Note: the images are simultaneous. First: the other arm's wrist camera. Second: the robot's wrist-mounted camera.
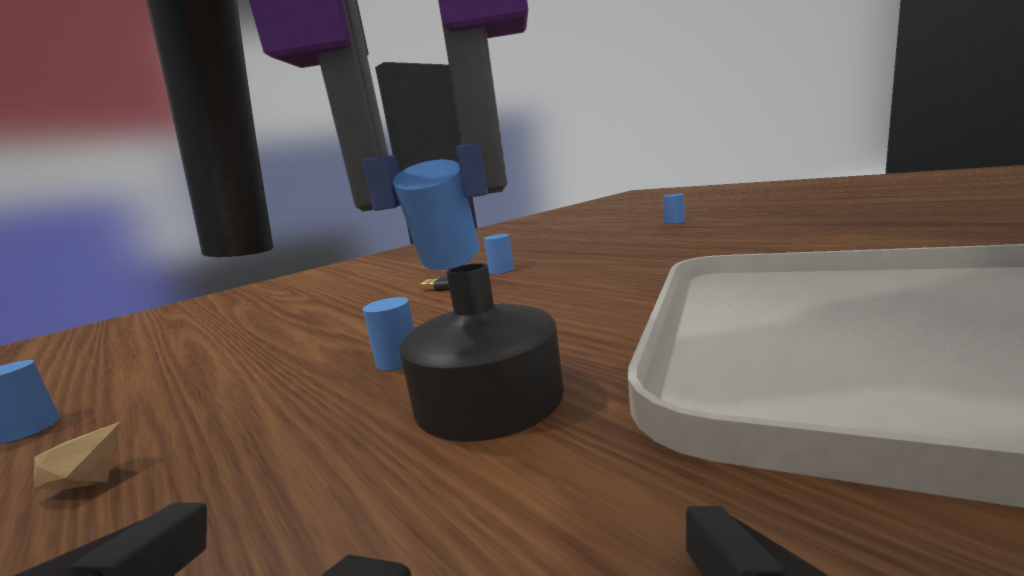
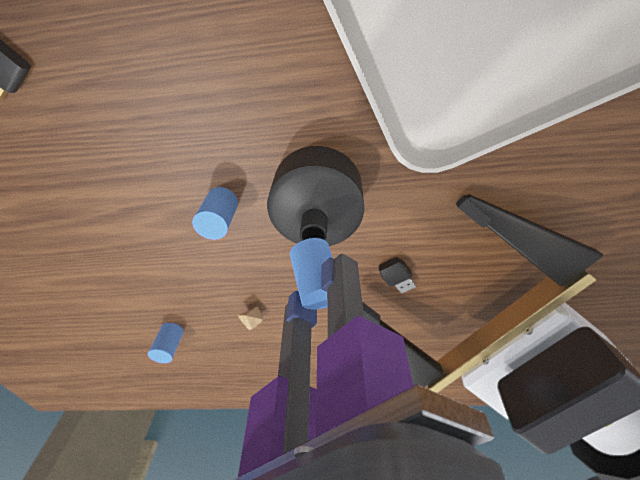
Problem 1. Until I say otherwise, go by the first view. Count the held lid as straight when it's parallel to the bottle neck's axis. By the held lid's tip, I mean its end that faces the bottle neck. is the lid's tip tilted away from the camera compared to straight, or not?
yes
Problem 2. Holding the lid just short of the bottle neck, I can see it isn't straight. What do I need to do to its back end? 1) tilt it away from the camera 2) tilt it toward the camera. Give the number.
1
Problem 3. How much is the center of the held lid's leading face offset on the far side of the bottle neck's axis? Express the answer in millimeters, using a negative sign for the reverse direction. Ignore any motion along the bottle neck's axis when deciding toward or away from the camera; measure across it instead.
-0.6
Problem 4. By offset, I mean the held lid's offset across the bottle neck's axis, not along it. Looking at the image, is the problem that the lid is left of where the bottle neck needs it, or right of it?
It's left of it.
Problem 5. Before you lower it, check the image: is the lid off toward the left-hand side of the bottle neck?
Yes
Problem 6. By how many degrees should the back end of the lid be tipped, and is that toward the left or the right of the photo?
5°, toward the right.
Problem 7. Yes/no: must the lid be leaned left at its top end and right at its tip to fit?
no
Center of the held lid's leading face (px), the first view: (449, 252)
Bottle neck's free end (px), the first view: (467, 268)
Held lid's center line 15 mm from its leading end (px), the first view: (437, 211)
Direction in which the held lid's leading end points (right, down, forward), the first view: [0.16, 0.78, 0.61]
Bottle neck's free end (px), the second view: (313, 235)
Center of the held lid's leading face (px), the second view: (309, 250)
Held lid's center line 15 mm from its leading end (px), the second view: (316, 276)
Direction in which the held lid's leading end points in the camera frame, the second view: [-0.25, -0.78, 0.58]
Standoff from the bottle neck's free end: 6.0 mm
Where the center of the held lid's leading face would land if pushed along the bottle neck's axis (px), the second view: (310, 242)
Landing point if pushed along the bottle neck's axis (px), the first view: (453, 270)
